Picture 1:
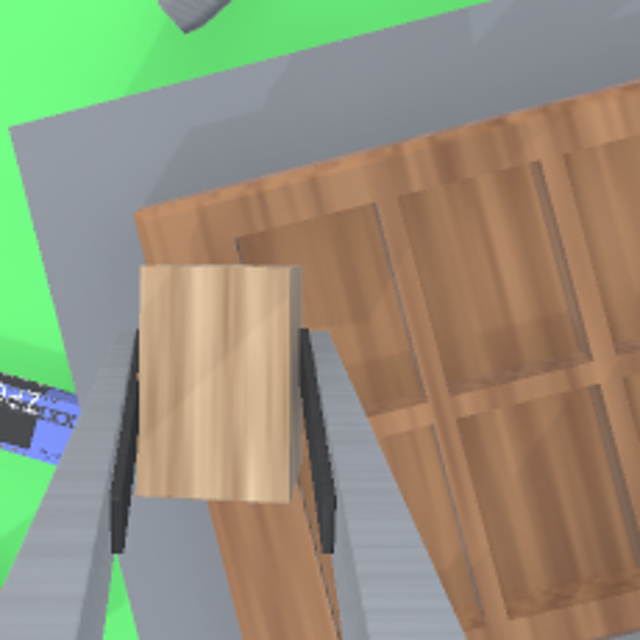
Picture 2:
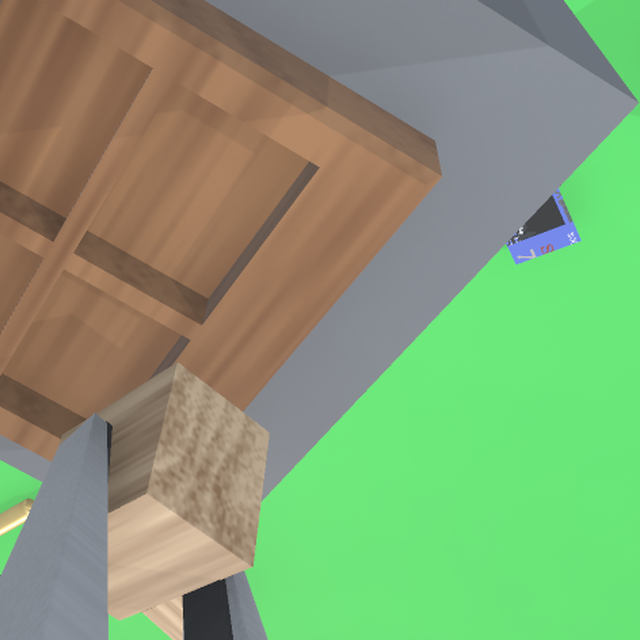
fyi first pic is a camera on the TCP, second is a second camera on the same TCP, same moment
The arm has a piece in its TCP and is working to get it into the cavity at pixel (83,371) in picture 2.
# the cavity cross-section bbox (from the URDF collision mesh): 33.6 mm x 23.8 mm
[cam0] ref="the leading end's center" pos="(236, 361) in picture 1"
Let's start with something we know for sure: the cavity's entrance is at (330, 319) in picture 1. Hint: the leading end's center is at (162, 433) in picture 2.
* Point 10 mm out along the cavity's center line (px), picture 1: (335, 332)
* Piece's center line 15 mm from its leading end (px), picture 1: (223, 373)
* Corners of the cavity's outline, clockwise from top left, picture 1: (234, 238), (375, 201), (428, 402), (285, 437)
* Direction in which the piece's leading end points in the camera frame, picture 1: [0.14, 0.13, 0.98]
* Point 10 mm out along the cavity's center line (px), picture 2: (68, 408)
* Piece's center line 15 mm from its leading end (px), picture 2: (144, 508)
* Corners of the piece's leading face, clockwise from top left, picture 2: (62, 434), (177, 361), (269, 432), (148, 494)
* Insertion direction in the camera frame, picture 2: [0.19, -0.52, 0.84]
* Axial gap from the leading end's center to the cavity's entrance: 6.1 mm
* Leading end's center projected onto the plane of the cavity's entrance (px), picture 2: (168, 409)
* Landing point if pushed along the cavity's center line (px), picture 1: (237, 352)
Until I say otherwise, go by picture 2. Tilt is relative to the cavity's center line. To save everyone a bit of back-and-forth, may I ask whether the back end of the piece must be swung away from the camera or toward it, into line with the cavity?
Toward
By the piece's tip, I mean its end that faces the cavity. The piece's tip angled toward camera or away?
toward
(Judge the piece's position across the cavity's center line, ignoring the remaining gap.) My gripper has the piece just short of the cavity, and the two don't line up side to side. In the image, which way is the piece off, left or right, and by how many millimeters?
Right, 16.0 mm
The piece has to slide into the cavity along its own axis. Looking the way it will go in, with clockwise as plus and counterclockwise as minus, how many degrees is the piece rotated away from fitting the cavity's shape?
+14.6°
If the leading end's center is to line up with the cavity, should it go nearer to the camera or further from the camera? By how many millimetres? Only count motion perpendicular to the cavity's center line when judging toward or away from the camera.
2.4 mm nearer
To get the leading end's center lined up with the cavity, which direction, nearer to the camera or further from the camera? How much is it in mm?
2.4 mm nearer
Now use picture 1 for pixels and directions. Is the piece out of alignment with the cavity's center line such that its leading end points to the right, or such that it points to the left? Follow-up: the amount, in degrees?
5.7° right
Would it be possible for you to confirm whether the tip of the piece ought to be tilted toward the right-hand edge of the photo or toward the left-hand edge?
It ought to be tilted toward the left-hand edge.
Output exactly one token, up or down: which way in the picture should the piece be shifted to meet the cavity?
up
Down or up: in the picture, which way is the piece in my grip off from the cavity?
down
